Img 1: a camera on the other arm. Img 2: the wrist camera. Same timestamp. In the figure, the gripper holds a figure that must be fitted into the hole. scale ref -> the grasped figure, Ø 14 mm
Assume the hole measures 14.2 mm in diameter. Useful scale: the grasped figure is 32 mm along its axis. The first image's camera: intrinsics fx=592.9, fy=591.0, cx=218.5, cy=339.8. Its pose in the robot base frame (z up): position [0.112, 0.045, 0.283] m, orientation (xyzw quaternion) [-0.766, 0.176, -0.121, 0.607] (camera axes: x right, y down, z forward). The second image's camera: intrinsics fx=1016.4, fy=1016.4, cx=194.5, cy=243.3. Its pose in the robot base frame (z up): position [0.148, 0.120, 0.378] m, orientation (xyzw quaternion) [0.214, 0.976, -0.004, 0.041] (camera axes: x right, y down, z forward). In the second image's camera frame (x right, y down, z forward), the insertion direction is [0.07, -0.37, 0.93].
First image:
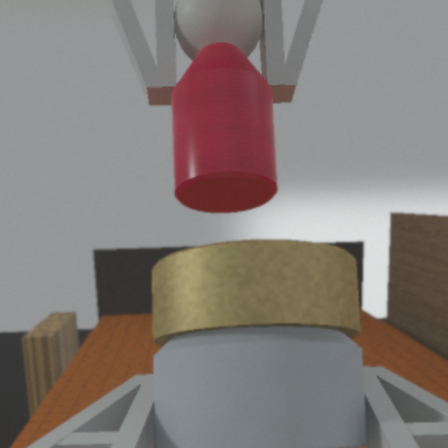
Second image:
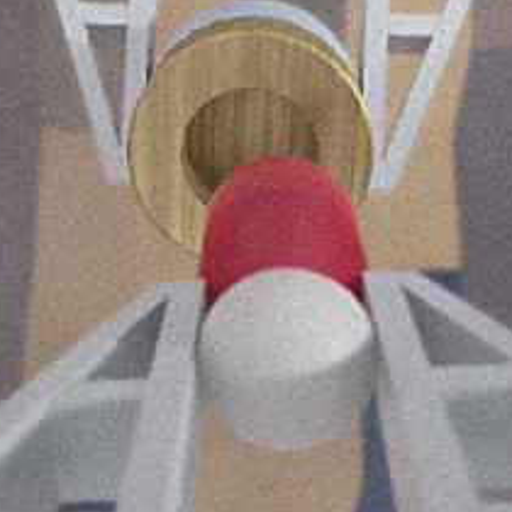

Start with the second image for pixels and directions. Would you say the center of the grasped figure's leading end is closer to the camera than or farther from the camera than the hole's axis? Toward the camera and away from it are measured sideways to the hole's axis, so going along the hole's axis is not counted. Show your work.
The second image: leading end at (280, 225), hole at (249, 155)
The first image: leading end at (226, 196), hole at (253, 267)
Let g be the gap along the axis, d the offset away from the second image's camera, and s the offset to the right in the second image
s ≈ 3.2 mm
In the second image it looks 6.3 mm out along the axis: 0.29 g + 0.96 d - 0.05 s = 6.3
In the first image it looks 9.7 mm out along the axis: 0.97 g - 0.25 d + 0.01 s = 9.7
Solving: g = 10.9 mm, d = 3.4 mm
Answer: Farther
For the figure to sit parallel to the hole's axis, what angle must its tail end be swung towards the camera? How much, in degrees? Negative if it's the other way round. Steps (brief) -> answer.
Leading end at (280, 225)
30 mm back along its center line: (288, 388)
If it were straight, that would be at (283, 385)
The difference has a component of 3.1 px farther from the camera
At about 13.35 px/mm, that's 3.1 / 13.35 = 0.2 mm
Its tail end leans asin(0.2 / 30) = 0° that way
Answer: 0
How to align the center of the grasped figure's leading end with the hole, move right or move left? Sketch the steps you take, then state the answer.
Leading end at (280, 225), hole at (249, 155)
Gap along the axis ≈ 10.9 mm
Pushed straight in, it lands at (279, 188)
Its miss has a component of 30.8 px right
Scale that way ≈ 9.77 px/mm
Offset = 30.8 / 9.77 = 3.2 mm
Answer: Left
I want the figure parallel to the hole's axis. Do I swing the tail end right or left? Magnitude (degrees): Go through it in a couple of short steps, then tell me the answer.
Leading end at (280, 225)
30 mm back along its center line: (288, 388)
If it were straight, that would be at (283, 385)
The difference has a component of 5.5 px right
At about 15.26 px/mm, that's 5.5 / 15.26 = 0.4 mm
Its tail end leans asin(0.4 / 30) = 1° that way, so its leading end points left
Answer: Left, 1°
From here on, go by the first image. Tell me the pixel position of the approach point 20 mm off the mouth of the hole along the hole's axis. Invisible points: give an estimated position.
(247, 119)
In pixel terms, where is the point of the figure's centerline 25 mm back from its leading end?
(218, 27)
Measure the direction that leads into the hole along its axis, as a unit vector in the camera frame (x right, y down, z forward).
[0.03, 0.99, -0.13]
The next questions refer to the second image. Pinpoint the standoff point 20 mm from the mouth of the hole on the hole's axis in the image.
(244, 224)
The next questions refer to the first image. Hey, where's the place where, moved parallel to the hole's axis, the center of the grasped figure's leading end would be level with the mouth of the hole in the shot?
(228, 275)
